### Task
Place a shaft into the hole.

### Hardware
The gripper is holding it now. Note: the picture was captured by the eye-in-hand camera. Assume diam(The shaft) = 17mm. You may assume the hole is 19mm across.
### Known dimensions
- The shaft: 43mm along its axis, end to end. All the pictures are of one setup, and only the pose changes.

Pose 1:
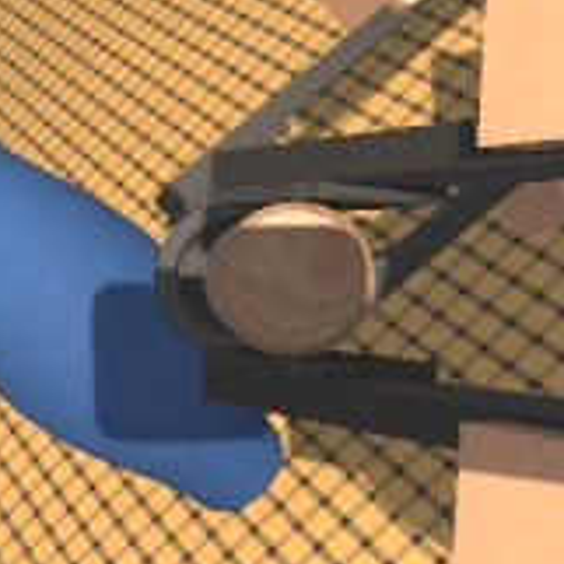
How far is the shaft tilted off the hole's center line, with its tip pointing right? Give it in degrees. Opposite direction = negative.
1
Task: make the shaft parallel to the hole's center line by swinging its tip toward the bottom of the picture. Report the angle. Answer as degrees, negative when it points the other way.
0
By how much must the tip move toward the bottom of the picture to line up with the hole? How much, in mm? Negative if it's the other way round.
-0.1
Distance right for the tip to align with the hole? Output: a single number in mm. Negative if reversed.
-1.8

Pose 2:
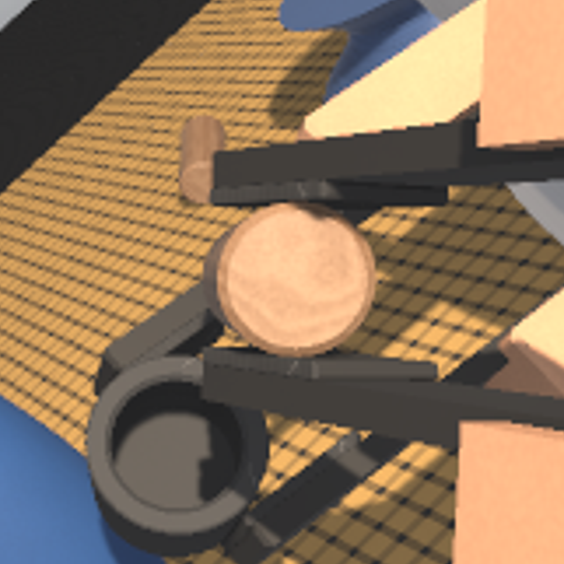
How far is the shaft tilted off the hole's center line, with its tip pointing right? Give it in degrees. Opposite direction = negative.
-4
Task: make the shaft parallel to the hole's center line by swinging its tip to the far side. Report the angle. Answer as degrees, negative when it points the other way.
-19
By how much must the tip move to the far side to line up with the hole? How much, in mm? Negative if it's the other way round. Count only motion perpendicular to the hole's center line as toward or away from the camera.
-23.2
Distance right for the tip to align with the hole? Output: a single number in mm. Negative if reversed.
-7.3

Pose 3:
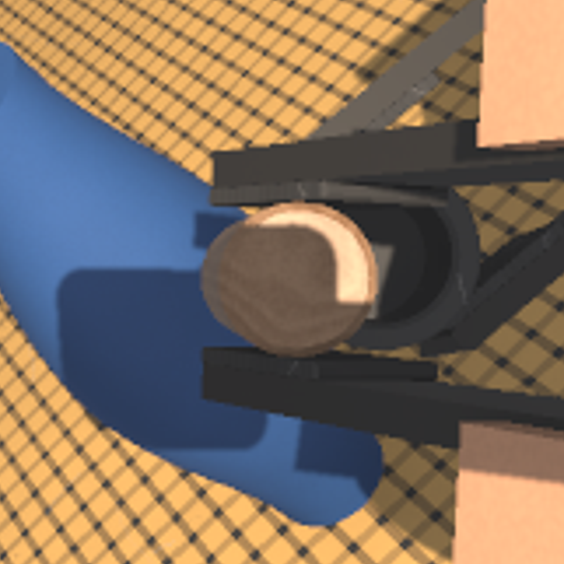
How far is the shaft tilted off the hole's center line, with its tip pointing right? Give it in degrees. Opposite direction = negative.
0
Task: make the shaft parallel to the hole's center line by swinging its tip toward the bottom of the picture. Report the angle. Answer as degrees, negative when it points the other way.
0
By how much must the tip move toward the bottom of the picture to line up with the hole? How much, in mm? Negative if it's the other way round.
-3.0
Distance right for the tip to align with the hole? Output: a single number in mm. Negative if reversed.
16.6

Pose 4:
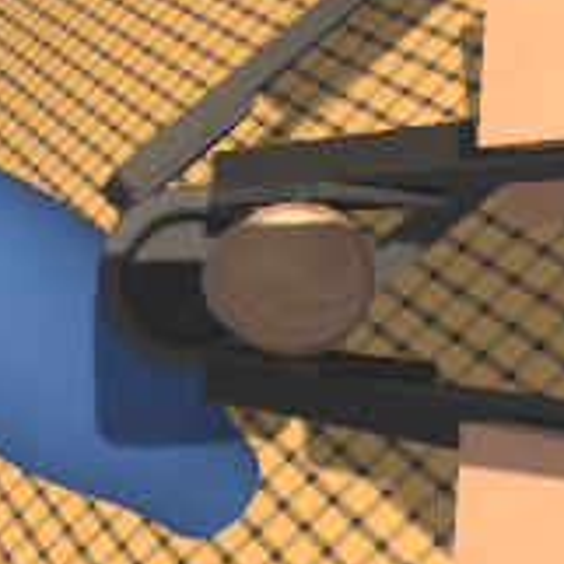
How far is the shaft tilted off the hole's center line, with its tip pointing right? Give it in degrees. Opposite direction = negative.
0
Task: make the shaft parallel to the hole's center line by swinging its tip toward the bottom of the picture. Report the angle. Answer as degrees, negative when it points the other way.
0
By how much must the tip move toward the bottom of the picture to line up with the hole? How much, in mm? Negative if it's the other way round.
0.1
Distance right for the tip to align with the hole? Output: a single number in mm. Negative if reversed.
-10.0

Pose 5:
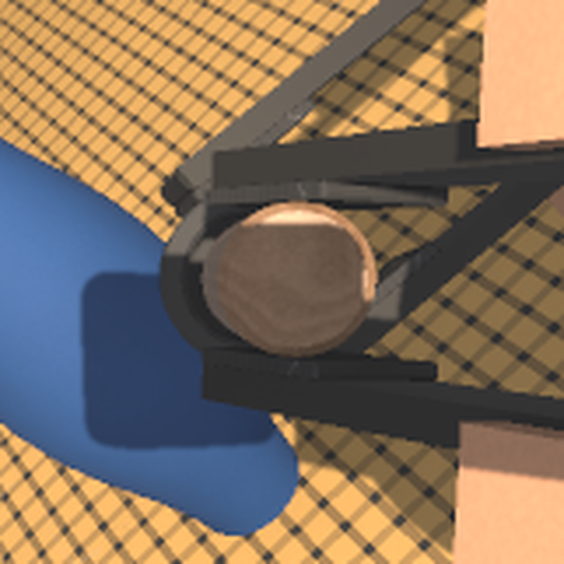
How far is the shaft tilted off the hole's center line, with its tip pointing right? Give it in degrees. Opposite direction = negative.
0
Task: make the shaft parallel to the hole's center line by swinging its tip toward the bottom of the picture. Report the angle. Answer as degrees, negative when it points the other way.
0
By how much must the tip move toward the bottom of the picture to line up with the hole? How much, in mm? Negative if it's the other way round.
-0.1
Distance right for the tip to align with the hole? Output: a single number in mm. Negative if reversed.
-0.9
